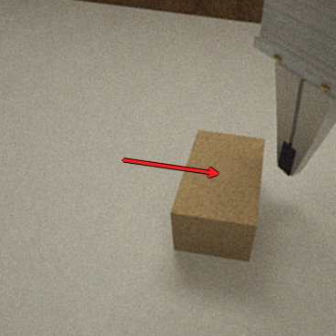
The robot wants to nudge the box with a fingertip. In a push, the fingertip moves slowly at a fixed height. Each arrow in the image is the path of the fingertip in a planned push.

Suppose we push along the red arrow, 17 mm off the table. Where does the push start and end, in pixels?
From (123, 160) to (216, 173)

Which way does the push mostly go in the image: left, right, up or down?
right

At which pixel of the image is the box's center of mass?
(221, 191)

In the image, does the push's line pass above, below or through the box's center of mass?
Above it

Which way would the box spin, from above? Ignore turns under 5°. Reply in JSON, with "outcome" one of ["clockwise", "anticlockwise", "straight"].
{"outcome": "clockwise"}
